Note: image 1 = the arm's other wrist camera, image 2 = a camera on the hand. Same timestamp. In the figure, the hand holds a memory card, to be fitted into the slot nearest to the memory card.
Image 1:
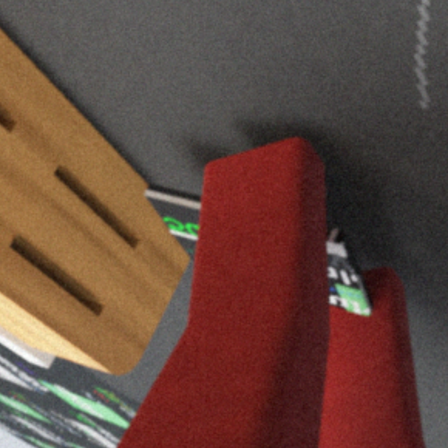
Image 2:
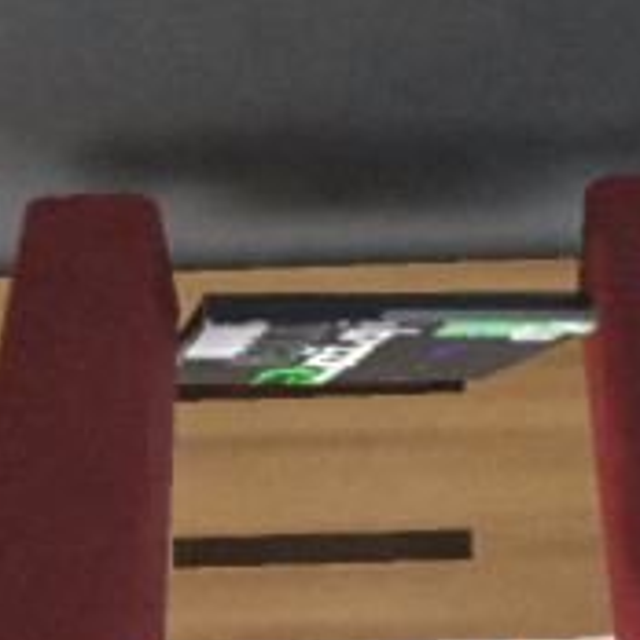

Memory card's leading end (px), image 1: (173, 227)
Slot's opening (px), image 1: (99, 208)
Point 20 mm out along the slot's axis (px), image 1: (189, 224)
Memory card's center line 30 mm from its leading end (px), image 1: (347, 274)
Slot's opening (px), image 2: (317, 382)
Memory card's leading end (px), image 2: (323, 368)
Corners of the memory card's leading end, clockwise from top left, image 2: (163, 356), (478, 353), (480, 380), (163, 385)
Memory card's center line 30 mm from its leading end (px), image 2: (399, 313)
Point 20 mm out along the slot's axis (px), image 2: (305, 358)
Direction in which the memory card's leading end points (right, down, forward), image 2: [-0.14, 0.27, 0.95]
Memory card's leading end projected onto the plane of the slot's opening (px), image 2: (331, 387)
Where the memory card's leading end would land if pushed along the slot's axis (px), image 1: (102, 214)

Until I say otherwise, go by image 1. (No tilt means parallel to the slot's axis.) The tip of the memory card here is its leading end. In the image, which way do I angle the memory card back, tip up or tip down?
Tip down

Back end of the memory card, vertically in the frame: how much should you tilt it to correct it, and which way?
4°, up

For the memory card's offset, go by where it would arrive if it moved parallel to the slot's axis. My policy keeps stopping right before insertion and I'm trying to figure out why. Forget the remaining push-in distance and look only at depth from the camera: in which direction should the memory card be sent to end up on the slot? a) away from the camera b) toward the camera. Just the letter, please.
b

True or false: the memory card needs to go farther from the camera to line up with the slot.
False

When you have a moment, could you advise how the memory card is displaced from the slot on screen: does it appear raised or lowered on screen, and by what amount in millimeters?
Lowered, 1 mm

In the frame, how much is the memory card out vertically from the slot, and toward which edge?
1 mm, toward the bottom edge

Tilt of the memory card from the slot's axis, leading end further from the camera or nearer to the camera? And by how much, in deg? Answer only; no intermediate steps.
Nearer, 11 degrees

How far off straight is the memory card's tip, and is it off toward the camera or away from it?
11°, toward the camera

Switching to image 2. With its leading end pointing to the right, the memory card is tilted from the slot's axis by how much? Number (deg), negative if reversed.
-11

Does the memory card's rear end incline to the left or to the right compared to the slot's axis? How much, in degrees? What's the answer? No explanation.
Right, 11 degrees
